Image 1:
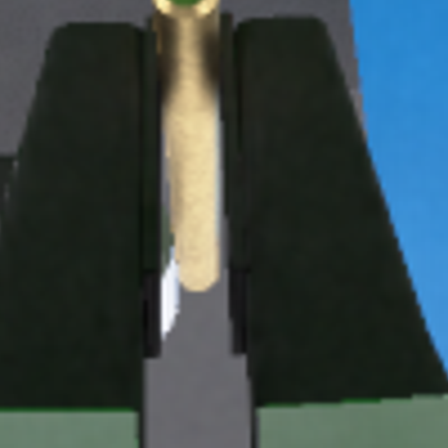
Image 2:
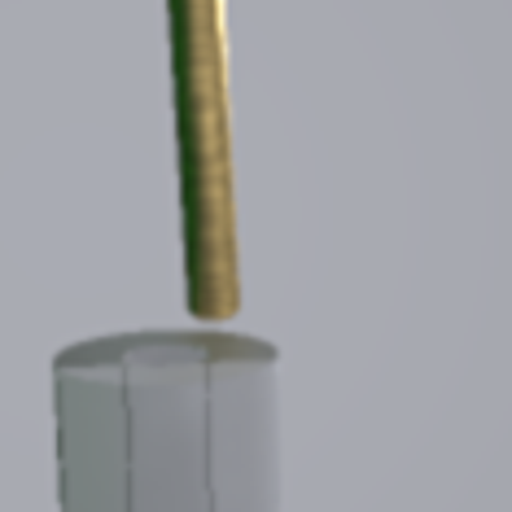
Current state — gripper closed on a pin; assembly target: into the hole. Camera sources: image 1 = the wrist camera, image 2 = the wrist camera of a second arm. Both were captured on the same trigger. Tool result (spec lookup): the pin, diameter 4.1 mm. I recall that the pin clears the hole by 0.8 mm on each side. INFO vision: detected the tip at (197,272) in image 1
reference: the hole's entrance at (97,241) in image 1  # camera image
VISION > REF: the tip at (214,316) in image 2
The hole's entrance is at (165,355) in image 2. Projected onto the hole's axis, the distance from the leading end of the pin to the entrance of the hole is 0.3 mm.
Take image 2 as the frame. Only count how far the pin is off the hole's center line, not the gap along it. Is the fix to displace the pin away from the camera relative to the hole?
No

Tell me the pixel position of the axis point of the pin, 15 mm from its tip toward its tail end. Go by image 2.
(202,116)

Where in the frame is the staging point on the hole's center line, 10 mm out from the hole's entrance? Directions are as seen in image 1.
(90,217)

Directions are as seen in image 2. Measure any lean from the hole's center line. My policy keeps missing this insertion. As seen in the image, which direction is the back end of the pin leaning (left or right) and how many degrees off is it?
Left, 2 degrees

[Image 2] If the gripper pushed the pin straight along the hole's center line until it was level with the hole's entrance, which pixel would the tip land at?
(214,321)

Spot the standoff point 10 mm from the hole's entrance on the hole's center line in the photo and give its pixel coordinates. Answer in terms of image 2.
(160,210)

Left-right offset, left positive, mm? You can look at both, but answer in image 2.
-3.6 mm

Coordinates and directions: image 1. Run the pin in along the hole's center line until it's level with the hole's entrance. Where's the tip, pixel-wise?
(197,273)

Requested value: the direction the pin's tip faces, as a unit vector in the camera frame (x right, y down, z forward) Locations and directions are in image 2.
[0.07, 0.99, 0.15]

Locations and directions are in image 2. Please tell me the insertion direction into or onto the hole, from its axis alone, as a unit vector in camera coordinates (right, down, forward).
[0.04, 0.99, 0.15]

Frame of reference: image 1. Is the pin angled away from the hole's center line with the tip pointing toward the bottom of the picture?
yes

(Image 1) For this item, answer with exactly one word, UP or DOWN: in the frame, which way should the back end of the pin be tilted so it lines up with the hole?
DOWN
